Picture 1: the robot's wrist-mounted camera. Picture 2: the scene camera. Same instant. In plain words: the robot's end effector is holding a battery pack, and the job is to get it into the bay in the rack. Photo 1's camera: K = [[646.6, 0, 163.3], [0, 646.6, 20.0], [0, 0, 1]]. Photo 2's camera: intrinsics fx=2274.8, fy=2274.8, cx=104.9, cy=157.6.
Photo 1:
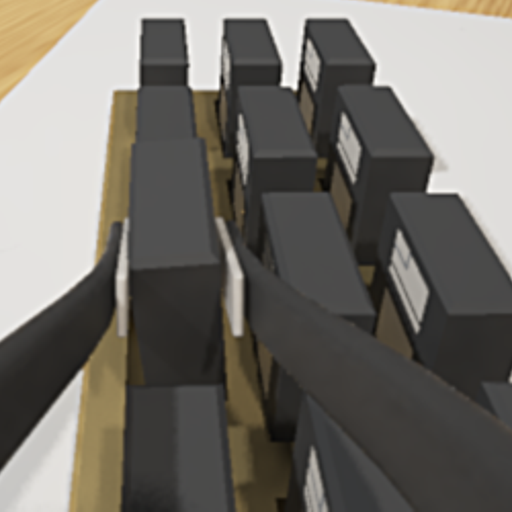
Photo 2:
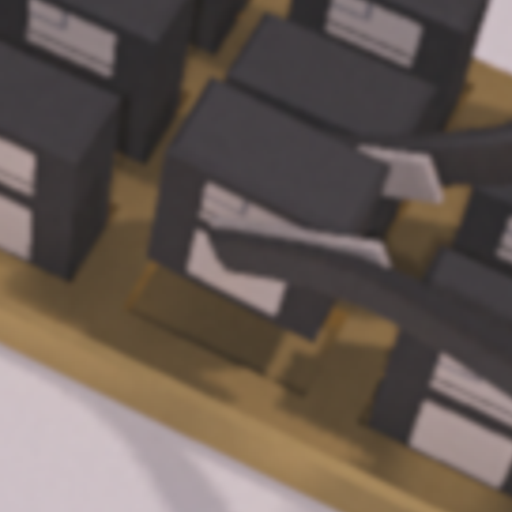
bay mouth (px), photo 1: (168, 363)
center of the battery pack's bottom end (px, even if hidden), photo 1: (185, 333)
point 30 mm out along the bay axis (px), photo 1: (169, 272)
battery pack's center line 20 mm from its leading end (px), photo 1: (179, 276)
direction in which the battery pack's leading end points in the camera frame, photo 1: [0.09, 0.87, 0.49]
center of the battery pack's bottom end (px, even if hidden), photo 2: (248, 268)
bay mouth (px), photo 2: (235, 311)
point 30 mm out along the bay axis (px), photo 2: (252, 226)
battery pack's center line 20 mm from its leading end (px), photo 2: (261, 221)
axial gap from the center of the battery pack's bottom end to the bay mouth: 9.8 mm
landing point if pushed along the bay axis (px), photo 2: (243, 295)
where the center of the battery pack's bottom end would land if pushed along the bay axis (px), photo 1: (184, 361)
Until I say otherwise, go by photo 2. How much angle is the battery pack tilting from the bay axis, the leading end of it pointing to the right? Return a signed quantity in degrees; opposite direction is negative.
-2
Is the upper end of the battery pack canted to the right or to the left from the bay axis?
right
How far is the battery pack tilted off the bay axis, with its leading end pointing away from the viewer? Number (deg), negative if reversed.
6
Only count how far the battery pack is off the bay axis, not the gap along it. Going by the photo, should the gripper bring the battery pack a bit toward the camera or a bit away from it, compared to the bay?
A bit toward the camera, 3.9 mm.
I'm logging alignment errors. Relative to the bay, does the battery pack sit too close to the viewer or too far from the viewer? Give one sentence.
It sits too far from the viewer.
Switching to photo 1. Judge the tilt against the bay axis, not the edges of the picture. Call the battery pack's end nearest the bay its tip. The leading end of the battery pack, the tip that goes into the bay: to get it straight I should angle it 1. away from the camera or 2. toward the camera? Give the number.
2
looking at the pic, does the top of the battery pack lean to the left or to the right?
left
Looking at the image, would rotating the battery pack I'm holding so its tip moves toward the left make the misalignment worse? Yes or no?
No
